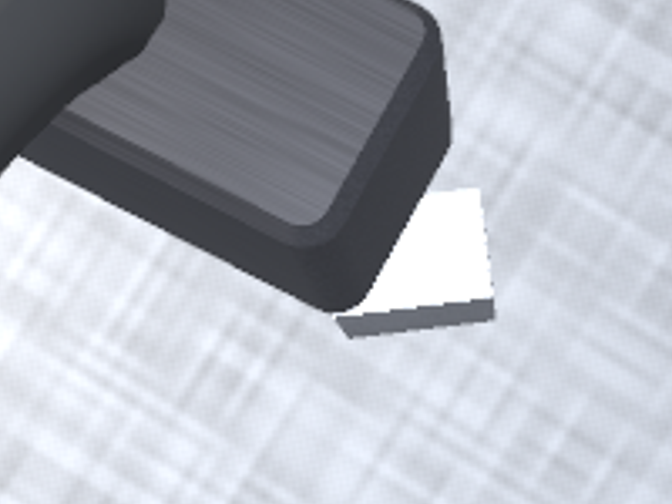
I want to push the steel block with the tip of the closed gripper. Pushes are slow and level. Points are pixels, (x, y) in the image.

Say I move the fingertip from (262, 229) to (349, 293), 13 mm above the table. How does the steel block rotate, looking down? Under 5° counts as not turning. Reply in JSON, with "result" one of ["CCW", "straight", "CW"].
{"result": "CCW"}

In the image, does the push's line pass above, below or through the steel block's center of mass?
Below it

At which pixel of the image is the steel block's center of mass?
(411, 266)
